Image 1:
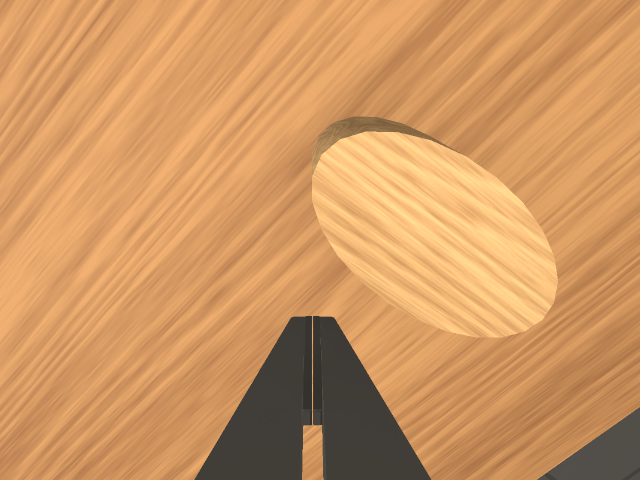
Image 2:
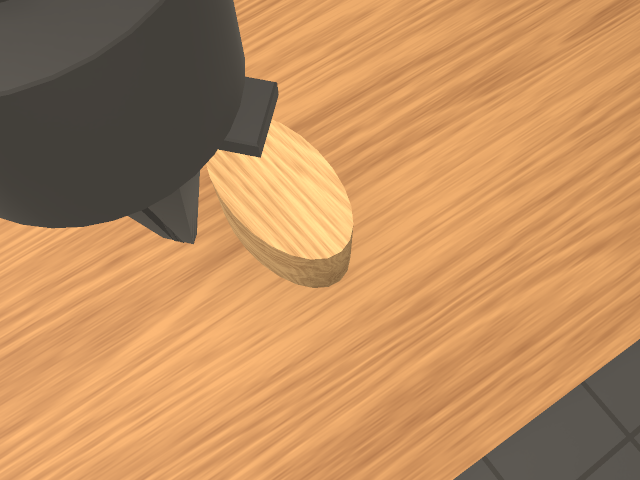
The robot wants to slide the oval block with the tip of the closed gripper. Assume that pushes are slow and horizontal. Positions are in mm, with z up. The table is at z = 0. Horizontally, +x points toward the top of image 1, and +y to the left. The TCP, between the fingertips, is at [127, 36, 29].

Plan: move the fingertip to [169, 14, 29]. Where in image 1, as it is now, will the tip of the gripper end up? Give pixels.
[399, 170]

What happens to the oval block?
It slides, and turns clockwise by about 45° (seen from above).
